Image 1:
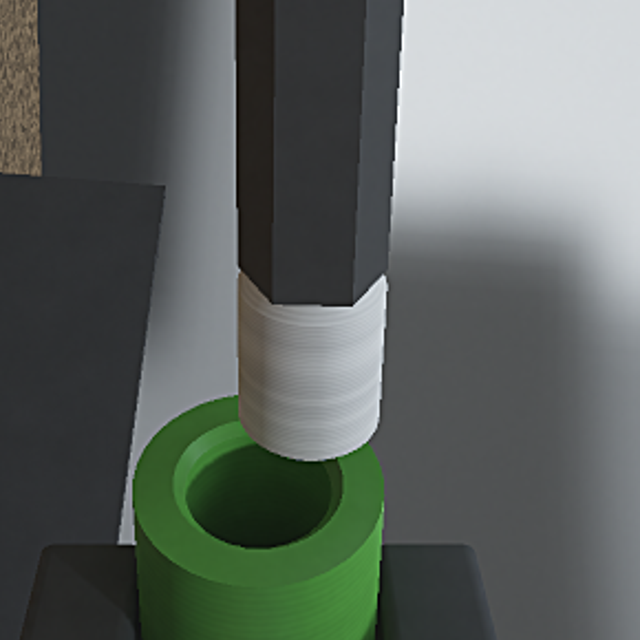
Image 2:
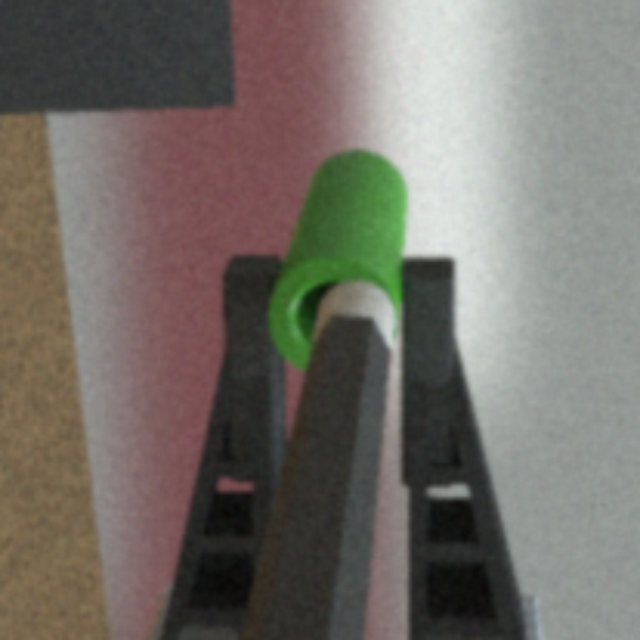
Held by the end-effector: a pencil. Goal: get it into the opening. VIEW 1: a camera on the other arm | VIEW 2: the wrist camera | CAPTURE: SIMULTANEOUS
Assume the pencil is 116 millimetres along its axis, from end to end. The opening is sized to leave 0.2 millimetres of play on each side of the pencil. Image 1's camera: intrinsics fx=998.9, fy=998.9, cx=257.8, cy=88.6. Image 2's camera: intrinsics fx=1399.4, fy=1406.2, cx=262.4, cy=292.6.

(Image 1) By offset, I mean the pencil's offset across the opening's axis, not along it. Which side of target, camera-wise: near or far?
Far.

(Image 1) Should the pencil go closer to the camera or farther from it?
Closer

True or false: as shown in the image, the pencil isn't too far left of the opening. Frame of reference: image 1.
True

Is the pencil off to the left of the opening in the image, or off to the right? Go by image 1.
It's off to the right.
